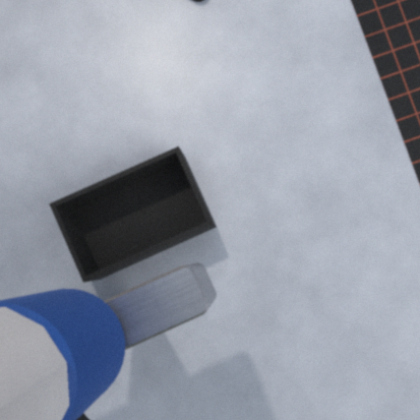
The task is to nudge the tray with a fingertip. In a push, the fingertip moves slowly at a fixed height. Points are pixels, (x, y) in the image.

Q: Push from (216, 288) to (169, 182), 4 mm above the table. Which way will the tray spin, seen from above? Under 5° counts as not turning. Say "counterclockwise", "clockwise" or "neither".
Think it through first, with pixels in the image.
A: In the image, it goes mostly up.
The center of mass is at (138, 216).
The push's line passes right of the center of mass.
Pushing up, right of the center of mass, turns it counterclockwise.
Answer: counterclockwise
